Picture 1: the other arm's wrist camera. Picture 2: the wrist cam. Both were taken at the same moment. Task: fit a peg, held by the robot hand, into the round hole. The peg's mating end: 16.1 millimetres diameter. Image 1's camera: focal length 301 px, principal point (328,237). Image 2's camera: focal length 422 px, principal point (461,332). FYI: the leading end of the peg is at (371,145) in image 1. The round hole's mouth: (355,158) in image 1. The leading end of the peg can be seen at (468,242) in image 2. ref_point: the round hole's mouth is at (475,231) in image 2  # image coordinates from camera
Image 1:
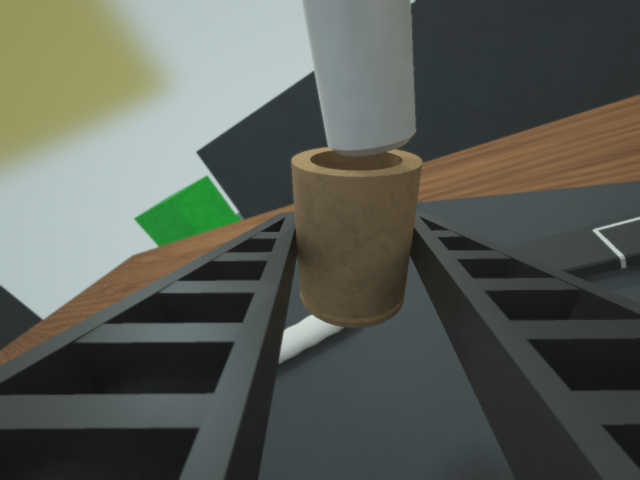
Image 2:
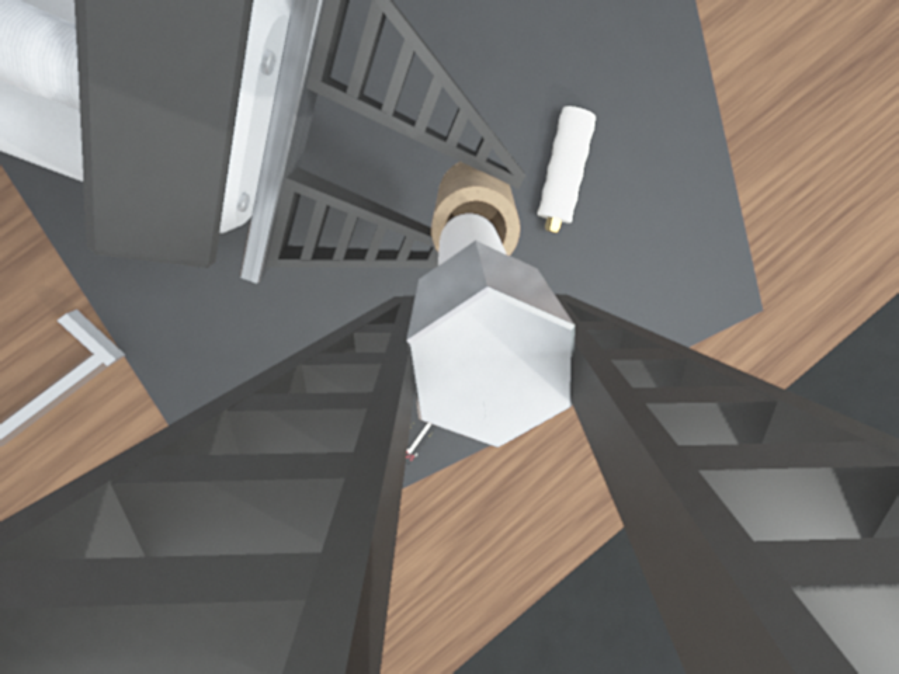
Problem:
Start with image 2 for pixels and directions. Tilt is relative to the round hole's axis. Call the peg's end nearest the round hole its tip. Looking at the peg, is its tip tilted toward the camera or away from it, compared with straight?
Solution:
away
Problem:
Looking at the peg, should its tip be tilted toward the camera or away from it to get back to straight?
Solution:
toward
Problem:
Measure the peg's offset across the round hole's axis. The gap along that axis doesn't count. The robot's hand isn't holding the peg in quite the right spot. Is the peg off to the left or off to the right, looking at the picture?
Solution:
It's off to the left.
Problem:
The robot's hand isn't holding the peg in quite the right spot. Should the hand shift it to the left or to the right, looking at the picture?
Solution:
It should shift it to the right.
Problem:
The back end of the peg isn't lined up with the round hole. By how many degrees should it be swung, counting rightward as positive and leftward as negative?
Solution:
-3°
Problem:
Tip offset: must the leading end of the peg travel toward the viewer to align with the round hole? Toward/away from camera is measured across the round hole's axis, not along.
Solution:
yes
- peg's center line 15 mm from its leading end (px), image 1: (361,53)
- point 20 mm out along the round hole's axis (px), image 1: (359,35)
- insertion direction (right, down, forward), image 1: [0.01, 0.89, 0.46]
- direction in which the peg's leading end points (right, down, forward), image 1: [0.18, 0.85, 0.49]
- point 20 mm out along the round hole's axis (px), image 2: (476,262)
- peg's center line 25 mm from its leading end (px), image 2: (473,268)
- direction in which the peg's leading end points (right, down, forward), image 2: [-0.03, -0.43, 0.90]
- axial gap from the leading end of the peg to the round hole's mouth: 2.6 mm
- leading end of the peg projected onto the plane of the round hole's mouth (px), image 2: (468,238)
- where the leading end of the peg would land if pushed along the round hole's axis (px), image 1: (370,159)
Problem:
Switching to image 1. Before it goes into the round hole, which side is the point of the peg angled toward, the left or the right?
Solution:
It's angled toward the right.
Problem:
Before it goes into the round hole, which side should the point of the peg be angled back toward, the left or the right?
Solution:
It should be angled back toward the left.
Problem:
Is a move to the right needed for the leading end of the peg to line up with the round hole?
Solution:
no
